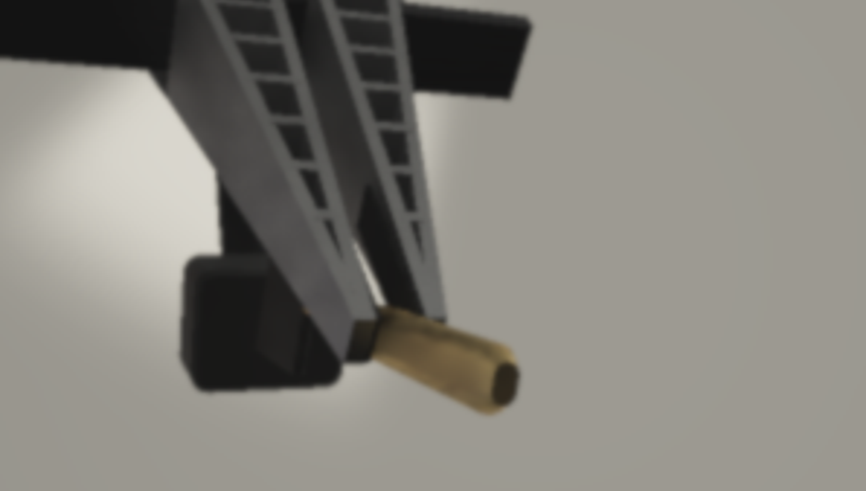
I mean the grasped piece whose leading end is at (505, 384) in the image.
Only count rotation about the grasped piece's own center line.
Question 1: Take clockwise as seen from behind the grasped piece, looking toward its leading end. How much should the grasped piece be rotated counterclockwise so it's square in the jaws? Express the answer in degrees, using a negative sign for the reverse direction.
-8
